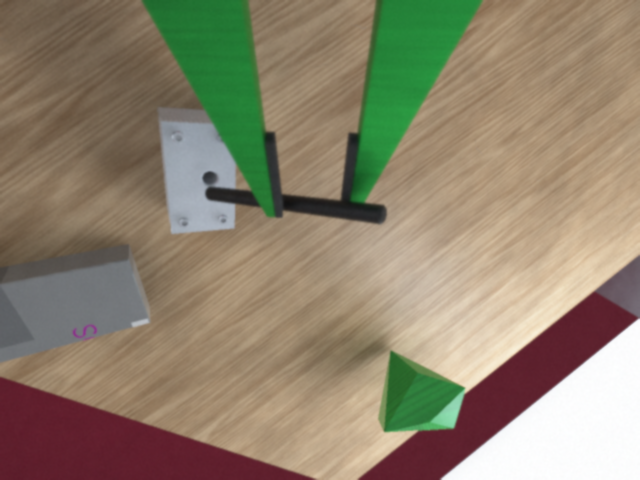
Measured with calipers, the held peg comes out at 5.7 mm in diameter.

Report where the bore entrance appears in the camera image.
(210, 178)

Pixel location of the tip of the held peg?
(209, 193)

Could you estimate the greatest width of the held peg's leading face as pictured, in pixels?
11

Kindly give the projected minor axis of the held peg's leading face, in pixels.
9

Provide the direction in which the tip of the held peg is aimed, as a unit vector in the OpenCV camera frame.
[-0.85, -0.16, 0.51]

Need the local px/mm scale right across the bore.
2.4

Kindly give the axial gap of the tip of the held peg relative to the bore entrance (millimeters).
14.2

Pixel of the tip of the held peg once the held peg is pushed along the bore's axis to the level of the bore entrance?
(204, 179)

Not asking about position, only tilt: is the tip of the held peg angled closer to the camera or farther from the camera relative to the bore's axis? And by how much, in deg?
3.0 degrees farther

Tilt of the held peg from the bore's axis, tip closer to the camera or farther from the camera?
Farther
